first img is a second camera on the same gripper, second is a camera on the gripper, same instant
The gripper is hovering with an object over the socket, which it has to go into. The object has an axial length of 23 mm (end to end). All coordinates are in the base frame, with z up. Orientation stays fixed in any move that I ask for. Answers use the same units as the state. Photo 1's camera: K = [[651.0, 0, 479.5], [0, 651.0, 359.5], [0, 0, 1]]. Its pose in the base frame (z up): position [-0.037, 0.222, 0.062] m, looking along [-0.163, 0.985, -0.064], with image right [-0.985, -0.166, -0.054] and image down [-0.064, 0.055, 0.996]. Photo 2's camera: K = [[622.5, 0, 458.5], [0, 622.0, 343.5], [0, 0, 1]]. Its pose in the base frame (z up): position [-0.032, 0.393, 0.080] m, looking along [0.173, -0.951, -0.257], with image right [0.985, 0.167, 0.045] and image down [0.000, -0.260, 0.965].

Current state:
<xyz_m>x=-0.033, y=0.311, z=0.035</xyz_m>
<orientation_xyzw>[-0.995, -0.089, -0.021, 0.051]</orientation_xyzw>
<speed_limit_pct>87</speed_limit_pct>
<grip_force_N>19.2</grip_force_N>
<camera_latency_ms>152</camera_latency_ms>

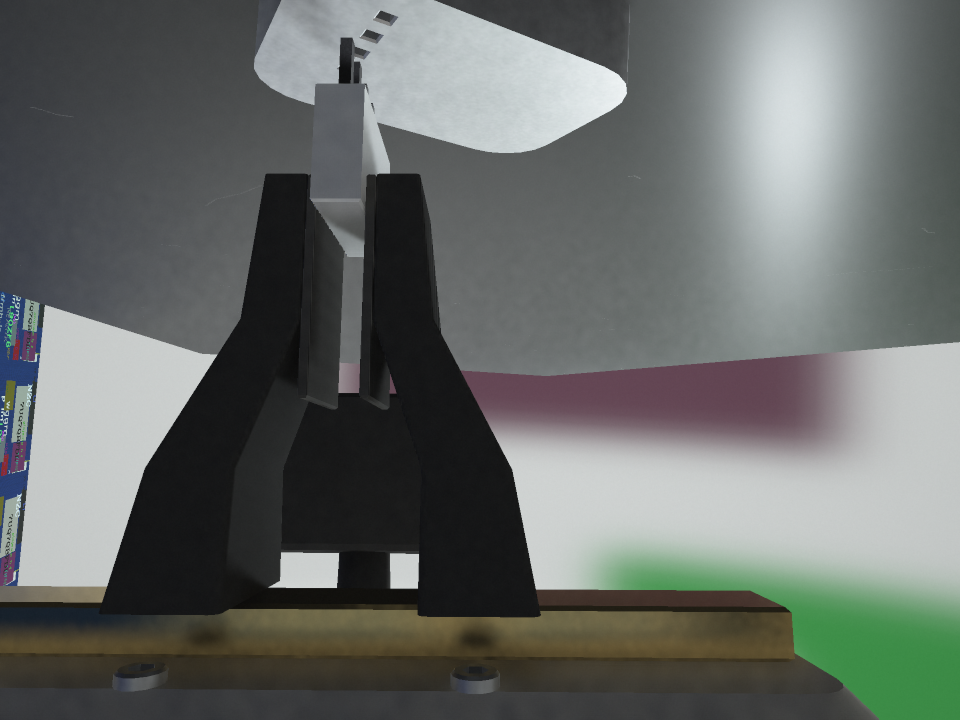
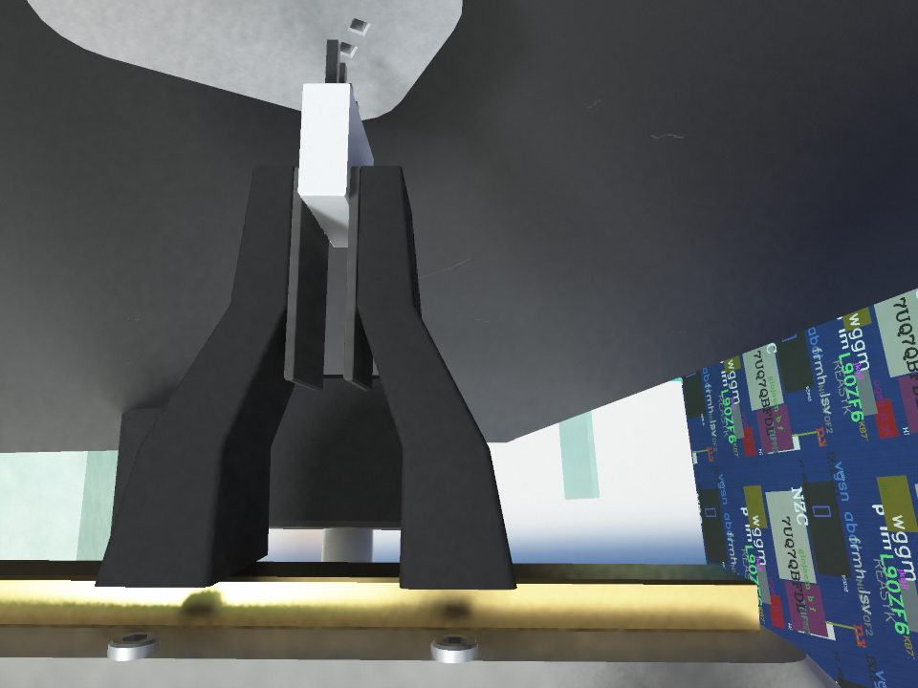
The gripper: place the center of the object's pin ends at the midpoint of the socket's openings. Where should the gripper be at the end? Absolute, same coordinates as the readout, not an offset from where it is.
x=-0.034, y=0.310, z=0.031
